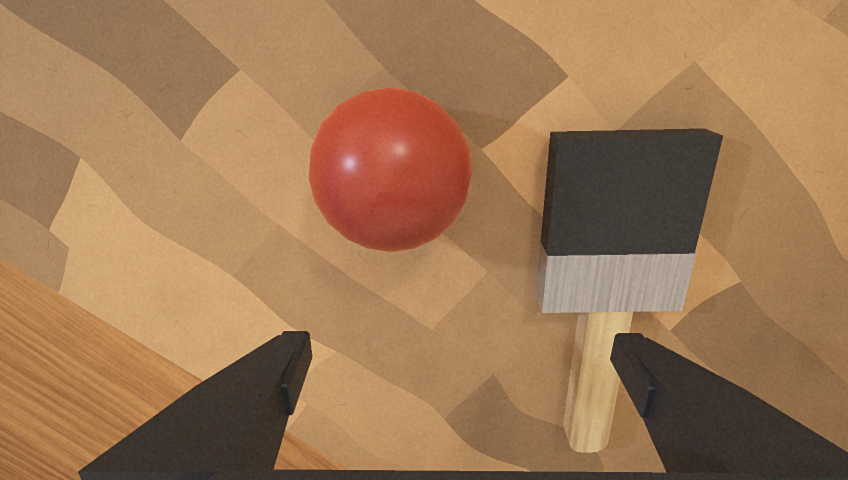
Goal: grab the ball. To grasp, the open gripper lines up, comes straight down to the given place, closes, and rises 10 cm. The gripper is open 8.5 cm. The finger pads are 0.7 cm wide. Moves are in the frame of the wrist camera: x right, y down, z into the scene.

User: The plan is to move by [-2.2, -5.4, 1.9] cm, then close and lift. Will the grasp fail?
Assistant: No
